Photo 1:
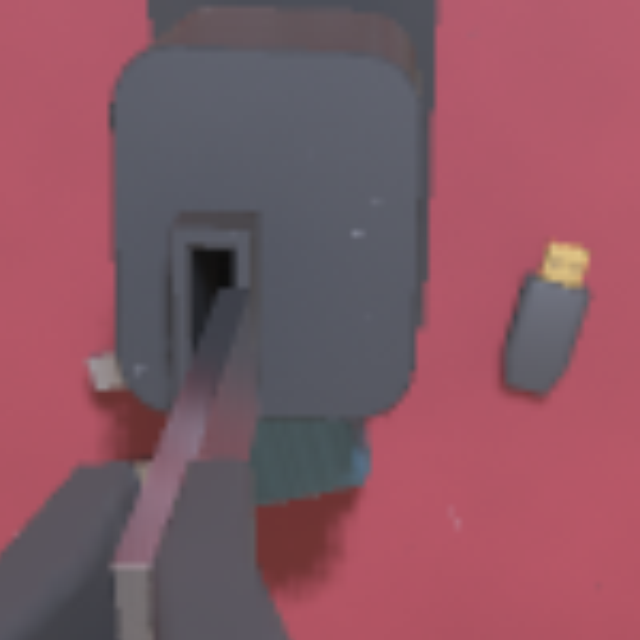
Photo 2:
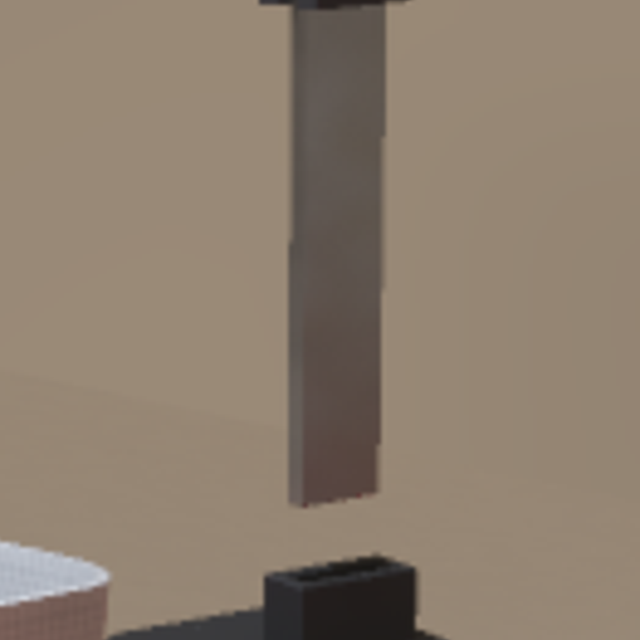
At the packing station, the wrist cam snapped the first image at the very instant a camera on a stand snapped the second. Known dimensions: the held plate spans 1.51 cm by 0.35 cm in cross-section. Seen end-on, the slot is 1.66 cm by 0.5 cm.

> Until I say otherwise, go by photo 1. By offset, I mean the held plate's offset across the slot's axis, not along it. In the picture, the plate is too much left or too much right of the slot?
Too much right
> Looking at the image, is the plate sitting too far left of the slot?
No
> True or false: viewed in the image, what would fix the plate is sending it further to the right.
False
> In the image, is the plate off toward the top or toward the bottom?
Bottom
